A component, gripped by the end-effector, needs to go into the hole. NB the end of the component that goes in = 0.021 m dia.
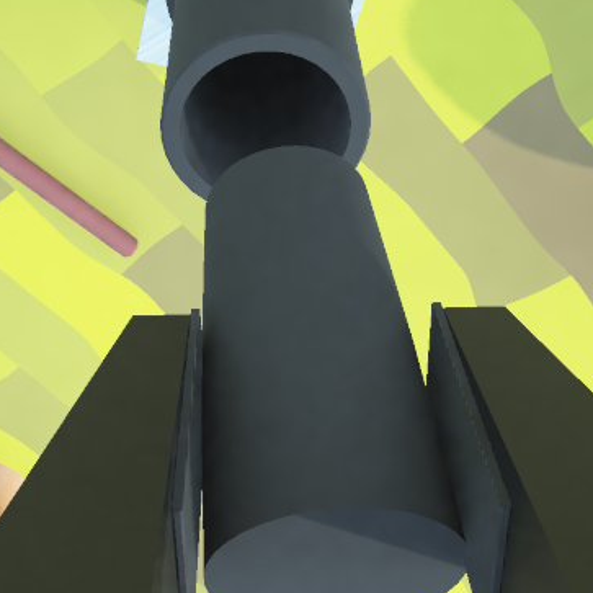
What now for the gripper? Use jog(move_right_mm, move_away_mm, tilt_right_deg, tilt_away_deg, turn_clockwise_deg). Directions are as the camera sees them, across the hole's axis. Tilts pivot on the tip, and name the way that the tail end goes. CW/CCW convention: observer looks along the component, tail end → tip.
jog(-2.1, 0.7, -3, -9, 0)
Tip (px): (286, 209)
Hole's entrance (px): (264, 130)
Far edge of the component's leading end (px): (287, 264)
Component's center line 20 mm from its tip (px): (304, 346)
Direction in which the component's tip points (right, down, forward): [-0.02, -0.76, 0.65]
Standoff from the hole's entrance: 19.0 mm
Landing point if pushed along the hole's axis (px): (281, 124)
